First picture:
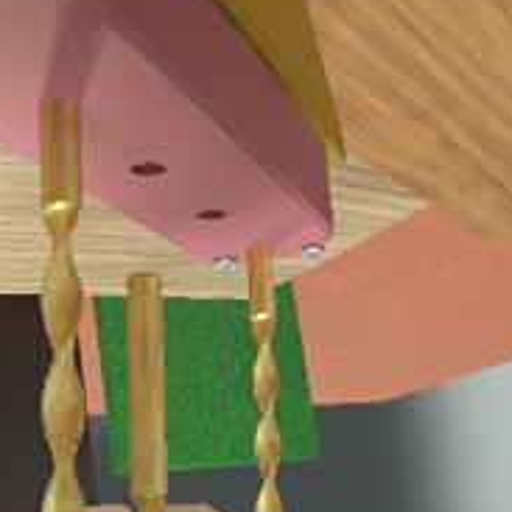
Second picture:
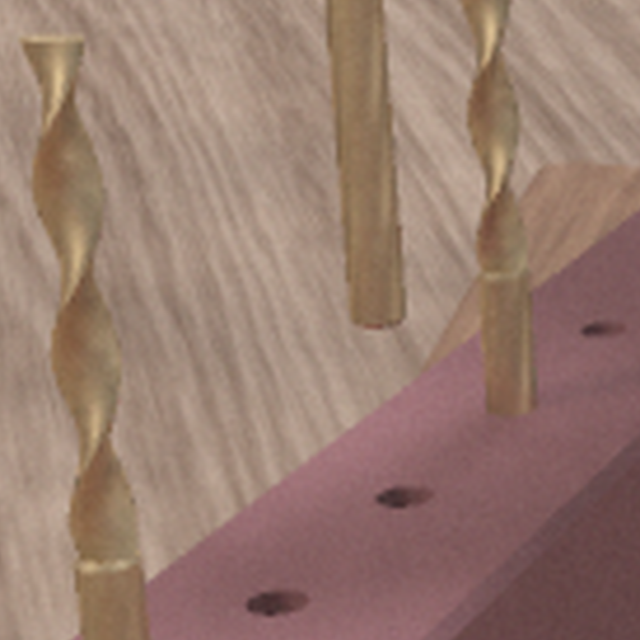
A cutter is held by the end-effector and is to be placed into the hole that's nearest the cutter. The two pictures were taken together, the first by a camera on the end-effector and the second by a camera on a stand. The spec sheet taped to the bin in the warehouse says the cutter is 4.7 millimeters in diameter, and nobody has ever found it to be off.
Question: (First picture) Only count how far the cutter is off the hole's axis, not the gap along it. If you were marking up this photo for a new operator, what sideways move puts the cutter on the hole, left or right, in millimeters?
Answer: Right, 1.2 mm
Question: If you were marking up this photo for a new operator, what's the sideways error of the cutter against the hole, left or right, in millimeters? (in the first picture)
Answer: Left, 1.2 mm
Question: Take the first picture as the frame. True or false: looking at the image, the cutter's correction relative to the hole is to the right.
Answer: True
